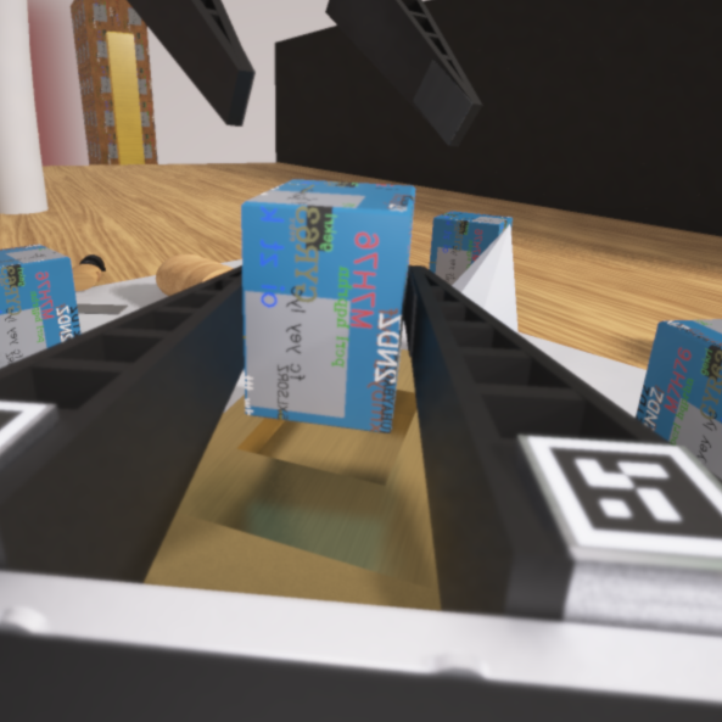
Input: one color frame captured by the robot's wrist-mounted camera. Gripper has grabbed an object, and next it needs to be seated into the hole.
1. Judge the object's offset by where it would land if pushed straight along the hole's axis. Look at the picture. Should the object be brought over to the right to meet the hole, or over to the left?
right
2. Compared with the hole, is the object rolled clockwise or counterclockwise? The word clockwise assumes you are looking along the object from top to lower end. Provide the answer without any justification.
Counterclockwise
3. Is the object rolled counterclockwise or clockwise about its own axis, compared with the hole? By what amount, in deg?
10 deg counterclockwise
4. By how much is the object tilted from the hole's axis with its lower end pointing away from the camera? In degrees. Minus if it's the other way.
1
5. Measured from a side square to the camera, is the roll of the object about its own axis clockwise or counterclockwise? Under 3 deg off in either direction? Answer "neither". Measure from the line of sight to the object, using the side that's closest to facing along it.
Clockwise
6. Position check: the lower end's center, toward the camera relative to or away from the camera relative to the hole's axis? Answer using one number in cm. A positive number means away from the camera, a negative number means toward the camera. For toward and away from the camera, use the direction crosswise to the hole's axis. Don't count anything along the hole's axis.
-0.27
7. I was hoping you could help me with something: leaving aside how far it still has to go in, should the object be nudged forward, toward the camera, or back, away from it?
back
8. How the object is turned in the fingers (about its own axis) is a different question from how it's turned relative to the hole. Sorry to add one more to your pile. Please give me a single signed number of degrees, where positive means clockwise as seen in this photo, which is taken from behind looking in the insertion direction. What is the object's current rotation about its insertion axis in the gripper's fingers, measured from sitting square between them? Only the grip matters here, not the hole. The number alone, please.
5
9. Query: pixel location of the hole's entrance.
[338, 418]
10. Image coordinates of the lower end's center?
[332, 383]
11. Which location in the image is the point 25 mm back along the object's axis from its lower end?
[335, 305]
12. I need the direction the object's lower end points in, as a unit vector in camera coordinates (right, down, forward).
[-0.03, 0.94, 0.34]
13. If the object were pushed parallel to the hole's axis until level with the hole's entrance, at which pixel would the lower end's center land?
[331, 423]
